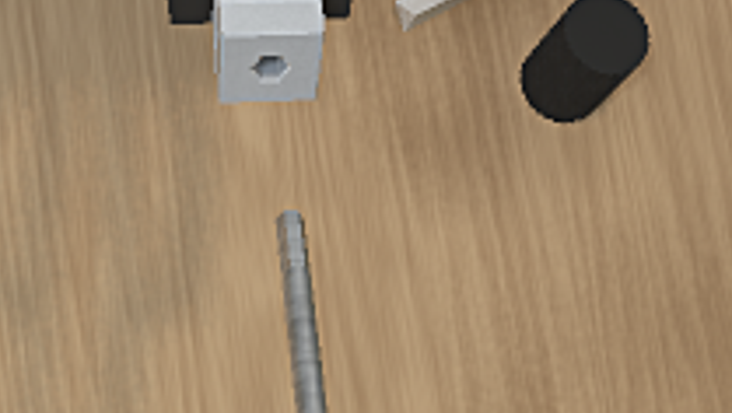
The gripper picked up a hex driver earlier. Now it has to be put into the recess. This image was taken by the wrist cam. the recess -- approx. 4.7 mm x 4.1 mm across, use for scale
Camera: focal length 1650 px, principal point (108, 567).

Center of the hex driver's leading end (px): (289, 218)
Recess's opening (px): (270, 69)
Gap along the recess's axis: 23 mm
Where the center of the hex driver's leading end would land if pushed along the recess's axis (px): (277, 87)
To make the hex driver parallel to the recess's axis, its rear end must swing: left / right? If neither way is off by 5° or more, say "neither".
neither
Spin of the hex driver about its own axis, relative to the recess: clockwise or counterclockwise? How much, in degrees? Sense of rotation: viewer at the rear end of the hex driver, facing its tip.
Can't tell exactly from this view: probably between 40° clockwise and 1° counterclockwise. I'd look again from closer, or from another side.
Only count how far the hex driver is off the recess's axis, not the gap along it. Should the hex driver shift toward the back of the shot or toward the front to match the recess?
Toward the front
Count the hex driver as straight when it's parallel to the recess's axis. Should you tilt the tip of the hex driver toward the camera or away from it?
toward
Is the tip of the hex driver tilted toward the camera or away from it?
away
